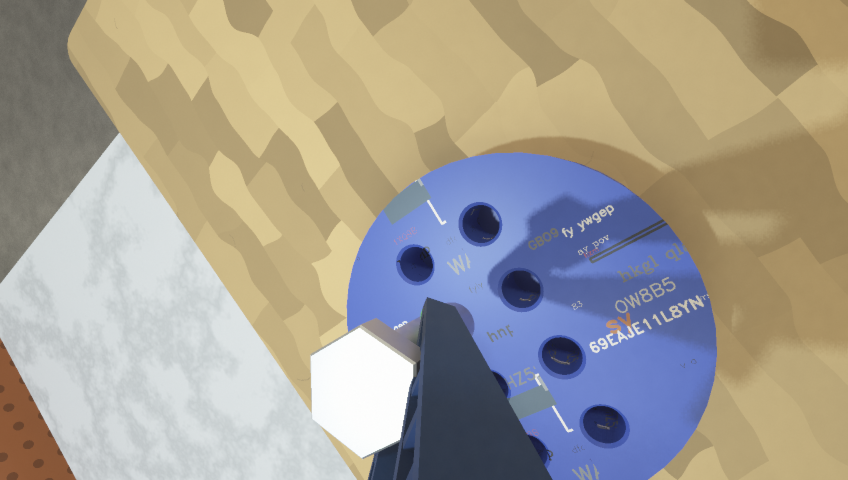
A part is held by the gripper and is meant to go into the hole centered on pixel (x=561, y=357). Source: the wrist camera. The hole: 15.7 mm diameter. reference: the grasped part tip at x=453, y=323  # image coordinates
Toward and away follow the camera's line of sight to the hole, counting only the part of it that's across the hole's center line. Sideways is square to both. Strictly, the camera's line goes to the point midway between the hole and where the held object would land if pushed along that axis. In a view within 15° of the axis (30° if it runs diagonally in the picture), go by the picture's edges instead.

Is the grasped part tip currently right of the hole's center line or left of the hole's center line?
Left
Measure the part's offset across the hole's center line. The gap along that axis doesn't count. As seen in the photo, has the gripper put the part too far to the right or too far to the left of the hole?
It has put it too far to the left.
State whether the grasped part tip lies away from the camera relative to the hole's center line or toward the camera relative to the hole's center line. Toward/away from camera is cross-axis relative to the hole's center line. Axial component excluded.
Toward
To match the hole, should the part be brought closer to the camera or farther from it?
Farther
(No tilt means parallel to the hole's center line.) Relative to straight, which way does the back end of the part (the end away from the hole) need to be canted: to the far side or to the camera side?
Far side
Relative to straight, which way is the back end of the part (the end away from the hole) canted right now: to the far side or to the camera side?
Camera side
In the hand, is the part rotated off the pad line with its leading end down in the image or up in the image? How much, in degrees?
Down, 7 degrees
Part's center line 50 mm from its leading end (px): x=398, y=364
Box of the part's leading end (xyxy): [438, 307, 469, 339]
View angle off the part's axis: 19 degrees
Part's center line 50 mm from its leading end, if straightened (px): x=388, y=389
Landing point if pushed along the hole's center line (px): x=481, y=296
